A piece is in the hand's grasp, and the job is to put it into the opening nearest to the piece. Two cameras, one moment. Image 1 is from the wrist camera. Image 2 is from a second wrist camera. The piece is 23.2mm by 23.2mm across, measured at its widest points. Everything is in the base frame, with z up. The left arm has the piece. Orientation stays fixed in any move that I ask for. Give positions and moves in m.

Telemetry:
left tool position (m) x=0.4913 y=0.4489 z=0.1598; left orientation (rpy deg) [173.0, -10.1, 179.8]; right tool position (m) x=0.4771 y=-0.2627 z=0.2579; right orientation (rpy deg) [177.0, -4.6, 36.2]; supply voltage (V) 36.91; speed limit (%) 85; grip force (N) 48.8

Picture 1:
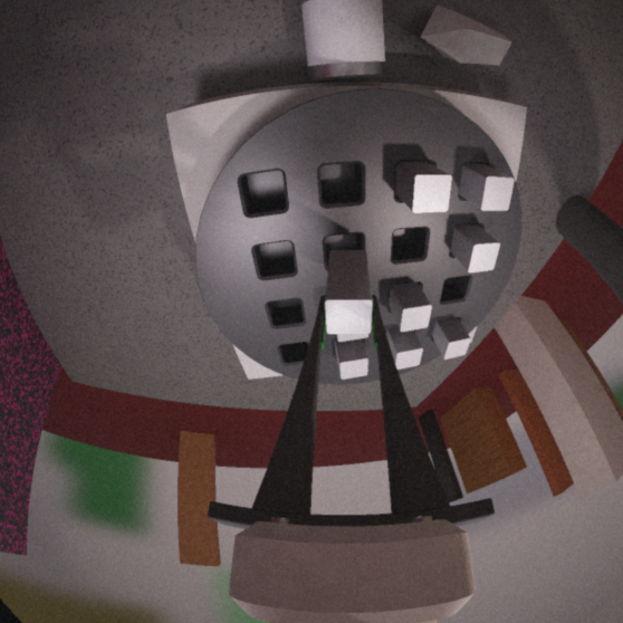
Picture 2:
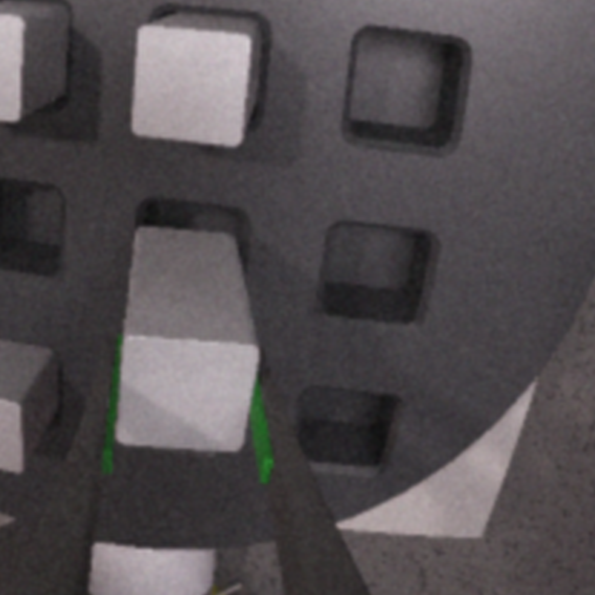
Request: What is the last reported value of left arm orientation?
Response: [173.0, -10.1, 179.8]

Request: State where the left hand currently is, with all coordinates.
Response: x=0.4913 y=0.4489 z=0.1598

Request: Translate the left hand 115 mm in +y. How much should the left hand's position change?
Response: x=0.0000 y=0.1150 z=0.0000
